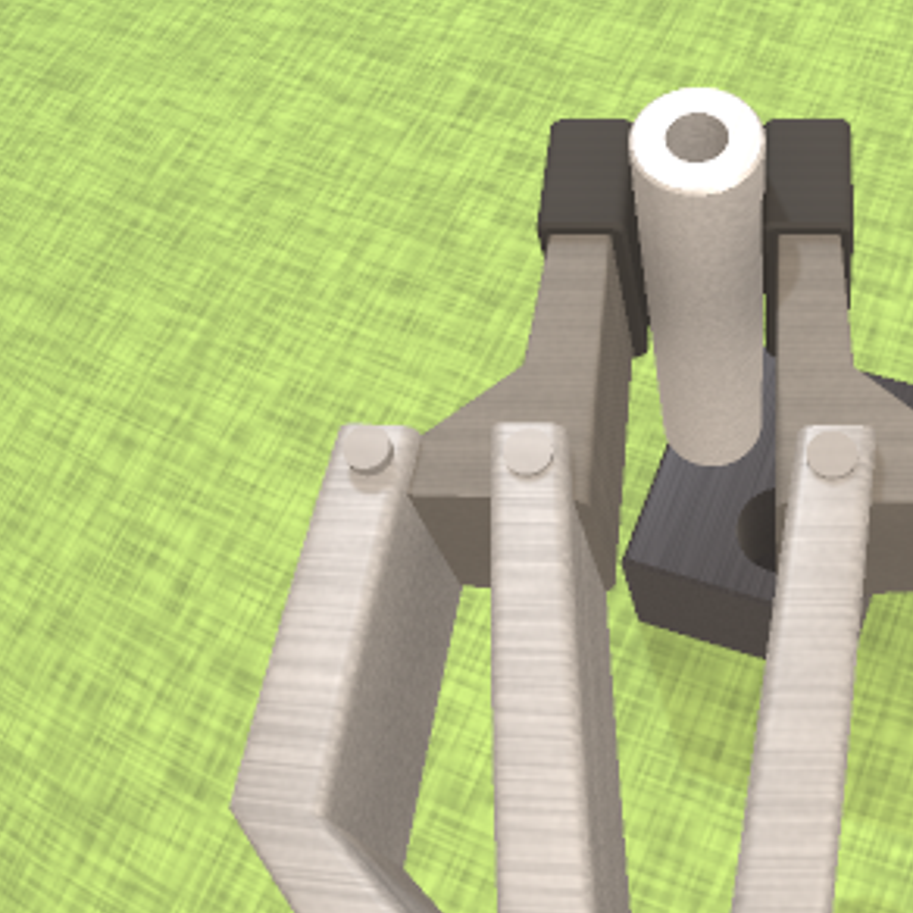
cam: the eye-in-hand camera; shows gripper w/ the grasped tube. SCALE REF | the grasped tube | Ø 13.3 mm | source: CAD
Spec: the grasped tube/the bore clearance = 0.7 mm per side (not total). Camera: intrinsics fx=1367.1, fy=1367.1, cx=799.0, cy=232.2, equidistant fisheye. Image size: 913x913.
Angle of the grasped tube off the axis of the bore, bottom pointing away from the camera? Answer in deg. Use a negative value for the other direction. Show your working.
Bottom at (712, 421)
50 mm back along its center line: (700, 209)
If it were straight, that would be at (691, 200)
The difference has a component of 9.3 px towards the camera
At about 7.72 px/mm, that's 9.3 / 7.72 = 1.2 mm
Its tail end leans asin(1.2 / 50) = 1° that way, so its bottom points away from the camera
=> 1
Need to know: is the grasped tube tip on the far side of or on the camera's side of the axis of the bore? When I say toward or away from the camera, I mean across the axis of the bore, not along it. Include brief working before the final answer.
Bottom at (712, 421), bore at (783, 529)
Gap along the axis ≈ 33.6 mm
Pushed straight in, it lands at (722, 519)
Its miss has a component of 13.0 px away from the camera
Scale that way ≈ 5.85 px/mm
Offset = 13.0 / 5.85 = 2.2 mm
=> Far side
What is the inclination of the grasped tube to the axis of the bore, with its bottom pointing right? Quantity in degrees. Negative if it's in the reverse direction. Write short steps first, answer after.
Bottom at (712, 421)
50 mm back along its center line: (700, 209)
If it were straight, that would be at (691, 200)
The difference has a component of 9.2 px right
At about 9.6 px/mm, that's 9.2 / 9.6 = 1.0 mm
Its tail end leans asin(1.0 / 50) = 1° that way, so its bottom points left
=> -1
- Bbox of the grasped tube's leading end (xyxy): [663, 378, 761, 466]
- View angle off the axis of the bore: 23°
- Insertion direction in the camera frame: [-0.01, 0.58, 0.82]
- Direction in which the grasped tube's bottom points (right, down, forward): [-0.03, 0.56, 0.83]
